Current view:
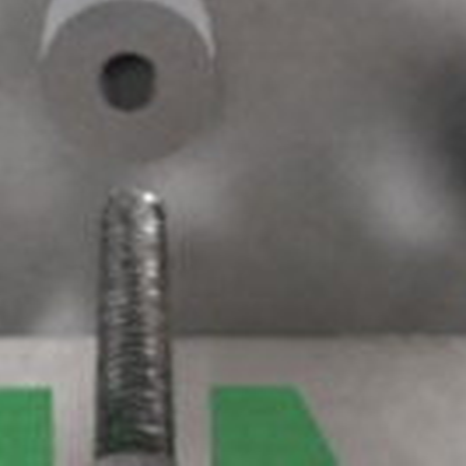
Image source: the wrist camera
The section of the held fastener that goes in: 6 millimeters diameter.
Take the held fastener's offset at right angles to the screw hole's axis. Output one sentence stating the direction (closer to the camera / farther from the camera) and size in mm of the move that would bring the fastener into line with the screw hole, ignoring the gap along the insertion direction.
Move it 0.6 mm closer to the camera.
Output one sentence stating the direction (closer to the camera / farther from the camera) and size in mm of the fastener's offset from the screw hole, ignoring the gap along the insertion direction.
The fastener is 0.6 mm farther from the camera.
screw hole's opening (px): (128, 82)
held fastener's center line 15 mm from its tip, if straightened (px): (137, 315)
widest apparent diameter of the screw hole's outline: 63 px
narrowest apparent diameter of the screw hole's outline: 59 px
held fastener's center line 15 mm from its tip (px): (134, 343)
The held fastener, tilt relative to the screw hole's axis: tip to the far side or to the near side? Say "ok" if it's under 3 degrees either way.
near side
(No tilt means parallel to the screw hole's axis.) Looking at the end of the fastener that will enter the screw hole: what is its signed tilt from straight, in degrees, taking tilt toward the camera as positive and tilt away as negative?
9°
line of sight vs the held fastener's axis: 39 degrees
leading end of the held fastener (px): (134, 213)
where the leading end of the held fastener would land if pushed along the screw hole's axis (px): (129, 87)
